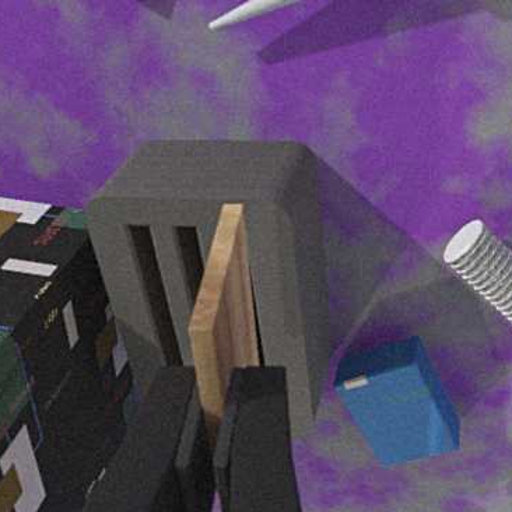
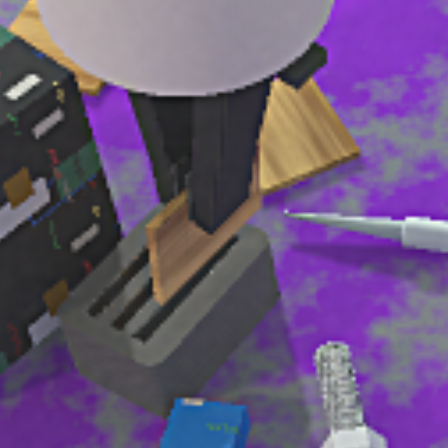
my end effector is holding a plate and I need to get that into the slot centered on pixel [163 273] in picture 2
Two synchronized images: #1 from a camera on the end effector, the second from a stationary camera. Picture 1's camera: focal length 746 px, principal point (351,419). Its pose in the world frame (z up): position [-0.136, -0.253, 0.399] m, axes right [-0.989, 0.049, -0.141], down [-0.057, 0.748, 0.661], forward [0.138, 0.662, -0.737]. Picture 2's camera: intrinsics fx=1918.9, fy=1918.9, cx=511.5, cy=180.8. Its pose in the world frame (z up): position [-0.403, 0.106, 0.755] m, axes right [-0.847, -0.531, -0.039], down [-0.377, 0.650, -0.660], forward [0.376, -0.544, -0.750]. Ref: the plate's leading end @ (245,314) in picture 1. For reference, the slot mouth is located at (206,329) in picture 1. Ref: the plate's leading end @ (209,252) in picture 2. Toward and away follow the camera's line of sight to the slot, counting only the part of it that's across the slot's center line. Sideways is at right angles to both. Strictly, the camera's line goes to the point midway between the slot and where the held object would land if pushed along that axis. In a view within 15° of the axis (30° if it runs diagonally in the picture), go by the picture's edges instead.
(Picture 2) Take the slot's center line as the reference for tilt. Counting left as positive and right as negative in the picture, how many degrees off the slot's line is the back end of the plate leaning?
-5°
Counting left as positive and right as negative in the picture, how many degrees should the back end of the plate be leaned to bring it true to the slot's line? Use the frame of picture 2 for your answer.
5°
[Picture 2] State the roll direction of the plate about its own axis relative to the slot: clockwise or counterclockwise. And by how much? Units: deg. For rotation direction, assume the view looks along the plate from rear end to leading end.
3 degrees clockwise
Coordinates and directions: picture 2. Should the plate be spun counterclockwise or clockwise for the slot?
Counterclockwise
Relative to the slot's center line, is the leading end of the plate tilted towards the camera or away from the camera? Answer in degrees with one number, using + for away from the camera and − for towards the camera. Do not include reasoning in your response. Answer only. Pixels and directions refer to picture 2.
6
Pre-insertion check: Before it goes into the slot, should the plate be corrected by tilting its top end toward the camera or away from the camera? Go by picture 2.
Its top end should be tilted 6° away from the camera.
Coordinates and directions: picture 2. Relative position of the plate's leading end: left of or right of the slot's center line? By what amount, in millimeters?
16 mm right
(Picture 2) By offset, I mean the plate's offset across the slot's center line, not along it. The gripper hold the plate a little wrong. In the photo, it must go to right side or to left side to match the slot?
Left side
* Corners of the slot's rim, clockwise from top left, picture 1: (174,228), (195,228), (232,413), (215,412)
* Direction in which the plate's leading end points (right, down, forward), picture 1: [0.00, -0.66, 0.75]
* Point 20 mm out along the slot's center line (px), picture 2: (152,235)
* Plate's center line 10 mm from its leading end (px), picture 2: (207,235)
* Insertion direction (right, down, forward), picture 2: [0.04, 0.66, 0.75]
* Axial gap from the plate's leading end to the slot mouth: 8 mm
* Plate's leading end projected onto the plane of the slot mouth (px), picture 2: (213,268)
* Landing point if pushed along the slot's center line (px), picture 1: (255,293)
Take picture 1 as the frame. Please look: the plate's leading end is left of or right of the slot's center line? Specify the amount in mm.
6 mm right
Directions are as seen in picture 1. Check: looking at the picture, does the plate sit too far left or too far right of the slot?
Too far right
